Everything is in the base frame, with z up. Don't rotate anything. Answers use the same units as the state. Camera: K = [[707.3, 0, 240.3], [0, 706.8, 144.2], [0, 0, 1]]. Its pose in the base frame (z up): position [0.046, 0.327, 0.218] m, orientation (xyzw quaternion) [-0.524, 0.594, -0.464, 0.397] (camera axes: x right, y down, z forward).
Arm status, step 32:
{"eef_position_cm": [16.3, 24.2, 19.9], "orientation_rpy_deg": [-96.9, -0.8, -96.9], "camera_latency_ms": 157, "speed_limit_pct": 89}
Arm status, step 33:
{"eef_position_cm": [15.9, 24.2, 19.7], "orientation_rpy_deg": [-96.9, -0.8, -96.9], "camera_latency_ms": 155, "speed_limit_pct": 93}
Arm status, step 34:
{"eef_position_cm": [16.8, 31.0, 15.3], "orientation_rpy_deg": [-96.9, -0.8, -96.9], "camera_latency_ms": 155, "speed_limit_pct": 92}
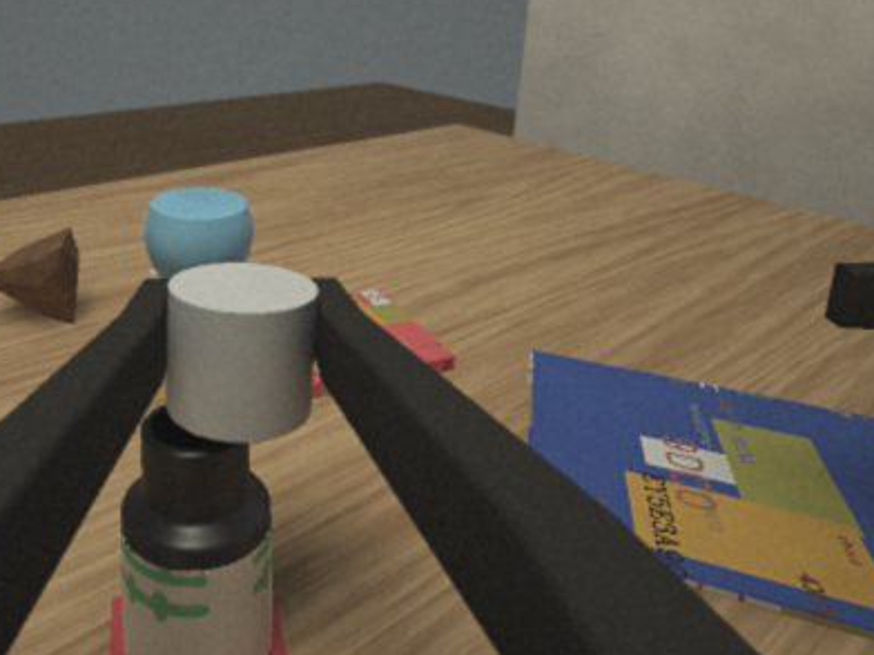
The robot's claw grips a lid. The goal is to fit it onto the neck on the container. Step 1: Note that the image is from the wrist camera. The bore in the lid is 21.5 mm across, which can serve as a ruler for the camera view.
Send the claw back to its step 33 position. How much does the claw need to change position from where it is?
[-0.9, -6.8, 4.4]
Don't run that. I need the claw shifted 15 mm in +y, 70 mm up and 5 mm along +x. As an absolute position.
[17.3, 32.5, 22.3]
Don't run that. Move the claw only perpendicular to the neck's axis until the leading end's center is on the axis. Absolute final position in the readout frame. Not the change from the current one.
[16.9, 31.8, 15.3]
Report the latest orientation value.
[-96.9, -0.8, -96.9]
